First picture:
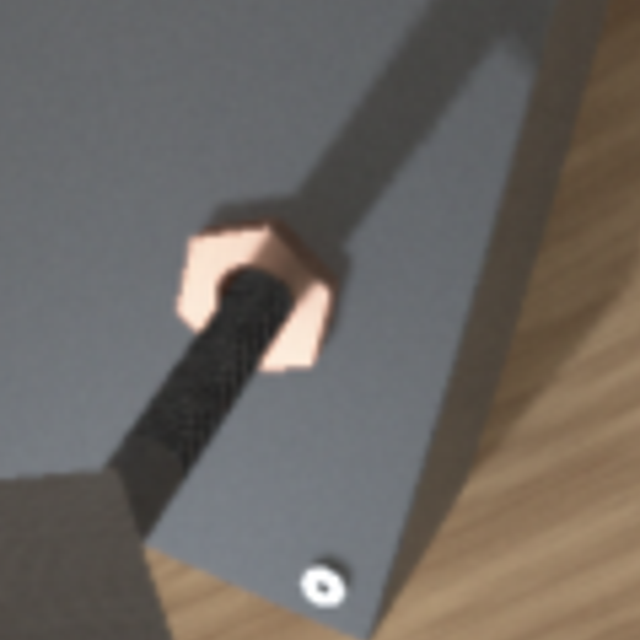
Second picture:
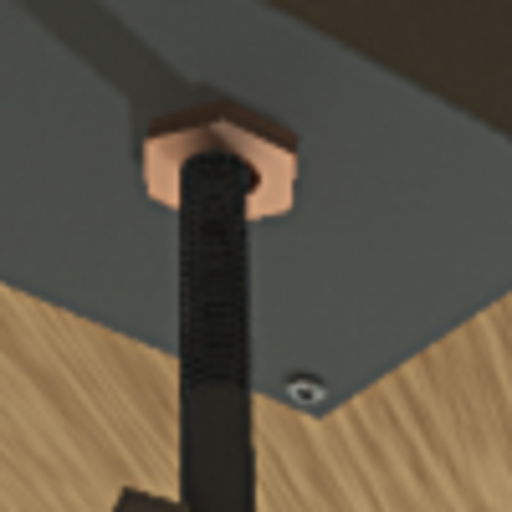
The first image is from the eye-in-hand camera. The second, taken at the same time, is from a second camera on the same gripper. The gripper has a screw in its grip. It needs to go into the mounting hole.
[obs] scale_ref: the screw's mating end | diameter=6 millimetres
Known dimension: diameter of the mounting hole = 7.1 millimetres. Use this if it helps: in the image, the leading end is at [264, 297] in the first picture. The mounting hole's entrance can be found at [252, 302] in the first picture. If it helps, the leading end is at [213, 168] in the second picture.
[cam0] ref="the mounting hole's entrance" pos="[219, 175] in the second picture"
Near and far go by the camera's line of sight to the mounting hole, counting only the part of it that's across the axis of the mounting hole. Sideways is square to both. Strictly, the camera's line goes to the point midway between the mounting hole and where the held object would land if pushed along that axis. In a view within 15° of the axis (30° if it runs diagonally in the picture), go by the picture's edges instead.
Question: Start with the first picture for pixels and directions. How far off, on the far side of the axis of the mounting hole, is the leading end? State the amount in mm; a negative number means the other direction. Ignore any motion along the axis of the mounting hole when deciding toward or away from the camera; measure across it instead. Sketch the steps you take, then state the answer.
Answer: The first picture: leading end at [264, 297], mounting hole at [252, 302]
The second picture: leading end at [213, 168], mounting hole at [219, 175]
Let g be the gap along the axis, d the offset away from the first picture's camera, and s the offset to the right in the first picture
s ≈ 0.5 mm
In the first picture it looks -1.0 mm out along the axis: 0.59 g + 0.81 d = -1.0
In the second picture it looks -0.6 mm across the axis (right is positive): 0.64 d + 0.77 s = -0.6
Solving: g = 0.4 mm, d = -1.5 mm
=> -1.5

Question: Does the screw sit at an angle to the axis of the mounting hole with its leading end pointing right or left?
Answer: left

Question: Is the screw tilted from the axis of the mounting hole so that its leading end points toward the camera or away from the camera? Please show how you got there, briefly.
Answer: If it were straight, the screw would be seen about 36° from end-on
It's seen about 42° from end-on
Its rear end leans 42 - 36 = 6° away from the camera, so its leading end points toward the camera
=> toward
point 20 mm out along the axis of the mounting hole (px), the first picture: [151, 417]
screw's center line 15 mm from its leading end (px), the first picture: [192, 403]
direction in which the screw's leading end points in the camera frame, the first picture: [0.52, -0.58, 0.63]
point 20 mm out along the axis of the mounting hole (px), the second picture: [190, 369]
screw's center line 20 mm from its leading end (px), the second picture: [216, 370]
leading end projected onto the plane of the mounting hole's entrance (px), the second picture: [214, 164]
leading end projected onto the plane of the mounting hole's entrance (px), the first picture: [266, 294]
